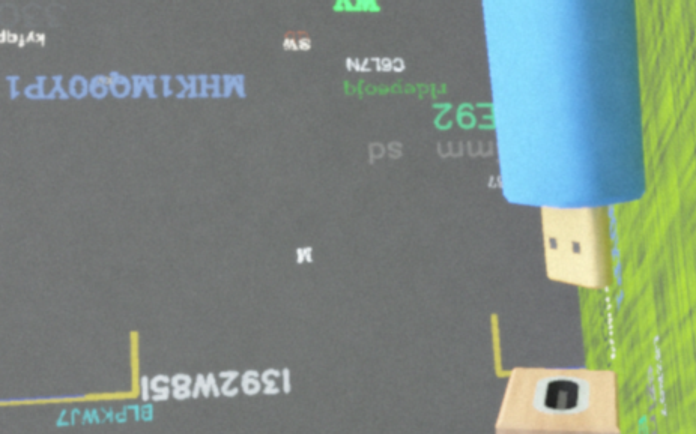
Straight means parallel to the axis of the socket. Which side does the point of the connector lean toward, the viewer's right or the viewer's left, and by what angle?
The viewer's right, 6.2°
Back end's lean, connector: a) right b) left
b
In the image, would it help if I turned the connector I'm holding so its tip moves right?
No
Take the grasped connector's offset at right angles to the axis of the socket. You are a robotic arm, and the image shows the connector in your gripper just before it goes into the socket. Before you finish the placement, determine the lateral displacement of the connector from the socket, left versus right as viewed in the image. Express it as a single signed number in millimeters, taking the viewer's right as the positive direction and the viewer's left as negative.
+1 mm
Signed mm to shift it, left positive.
1 mm
